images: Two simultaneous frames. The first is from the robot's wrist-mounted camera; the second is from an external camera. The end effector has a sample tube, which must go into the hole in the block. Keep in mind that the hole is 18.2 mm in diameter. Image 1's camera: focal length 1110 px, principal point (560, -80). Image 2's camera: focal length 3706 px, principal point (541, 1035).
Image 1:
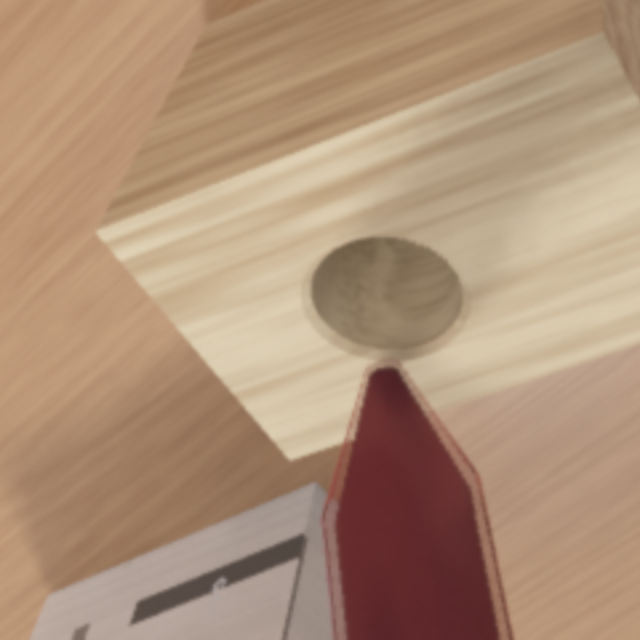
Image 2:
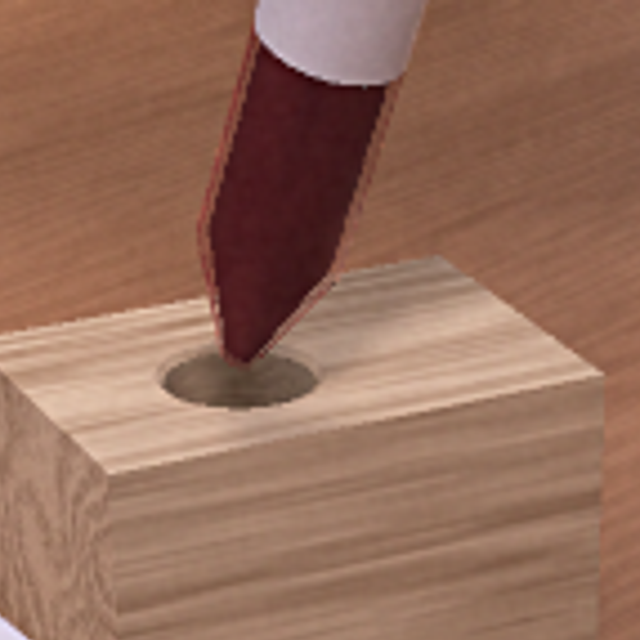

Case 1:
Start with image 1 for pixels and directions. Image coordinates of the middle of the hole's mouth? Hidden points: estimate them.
(385, 301)
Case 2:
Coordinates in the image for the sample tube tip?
(382, 368)
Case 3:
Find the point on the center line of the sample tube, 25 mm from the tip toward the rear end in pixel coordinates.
(417, 597)
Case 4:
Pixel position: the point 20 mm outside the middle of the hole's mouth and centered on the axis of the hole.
(358, 448)
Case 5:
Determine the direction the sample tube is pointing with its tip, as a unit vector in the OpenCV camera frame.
[-0.26, -0.62, 0.74]
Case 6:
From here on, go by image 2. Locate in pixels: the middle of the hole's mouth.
(240, 374)
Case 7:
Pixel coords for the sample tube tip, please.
(237, 357)
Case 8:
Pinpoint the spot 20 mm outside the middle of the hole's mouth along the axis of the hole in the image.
(236, 211)
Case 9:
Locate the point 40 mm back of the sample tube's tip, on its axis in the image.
(324, 63)
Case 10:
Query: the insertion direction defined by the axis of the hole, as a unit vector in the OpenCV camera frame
[-0.02, 0.84, 0.55]
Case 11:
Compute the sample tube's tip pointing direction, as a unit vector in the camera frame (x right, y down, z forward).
[-0.29, 0.67, 0.68]
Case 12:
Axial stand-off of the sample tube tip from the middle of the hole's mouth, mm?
4.6 mm
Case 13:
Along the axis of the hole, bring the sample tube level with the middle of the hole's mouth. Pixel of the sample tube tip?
(238, 394)
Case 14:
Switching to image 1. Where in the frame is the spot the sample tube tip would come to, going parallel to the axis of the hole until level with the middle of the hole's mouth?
(388, 337)
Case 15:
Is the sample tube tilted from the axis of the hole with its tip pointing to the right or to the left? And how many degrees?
left, 17°
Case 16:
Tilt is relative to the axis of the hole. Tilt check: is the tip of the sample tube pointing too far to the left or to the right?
left
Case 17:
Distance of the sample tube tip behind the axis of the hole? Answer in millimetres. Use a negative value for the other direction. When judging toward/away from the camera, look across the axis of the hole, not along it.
5.9
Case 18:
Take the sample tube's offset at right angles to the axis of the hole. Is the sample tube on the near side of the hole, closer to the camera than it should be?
No
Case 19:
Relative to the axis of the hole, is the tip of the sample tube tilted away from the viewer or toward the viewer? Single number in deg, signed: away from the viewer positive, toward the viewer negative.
-10
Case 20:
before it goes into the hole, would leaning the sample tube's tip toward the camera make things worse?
yes
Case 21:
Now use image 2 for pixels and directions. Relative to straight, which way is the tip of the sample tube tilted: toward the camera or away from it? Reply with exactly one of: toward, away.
away
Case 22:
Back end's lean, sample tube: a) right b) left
a
